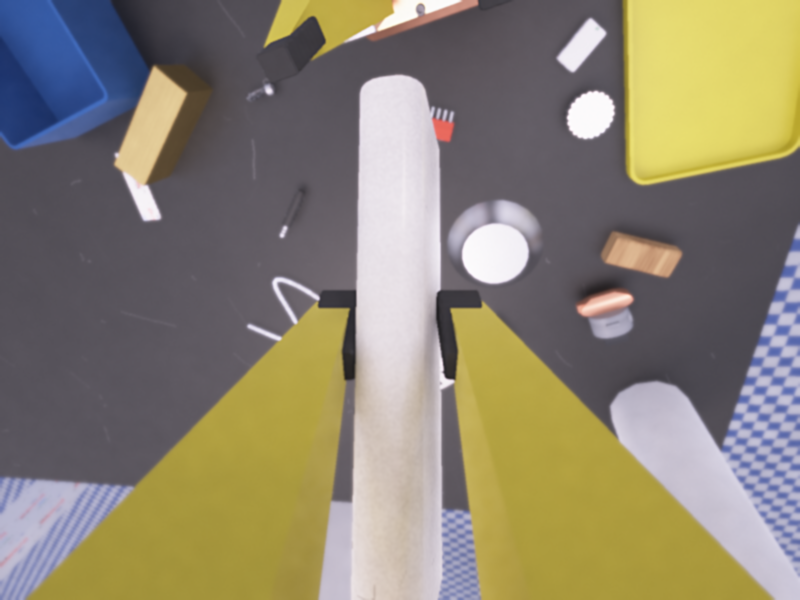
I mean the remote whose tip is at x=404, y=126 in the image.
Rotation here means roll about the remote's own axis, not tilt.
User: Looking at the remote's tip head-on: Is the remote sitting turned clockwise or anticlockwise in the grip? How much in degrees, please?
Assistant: clockwise, 12°
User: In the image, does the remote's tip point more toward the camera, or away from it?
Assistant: away
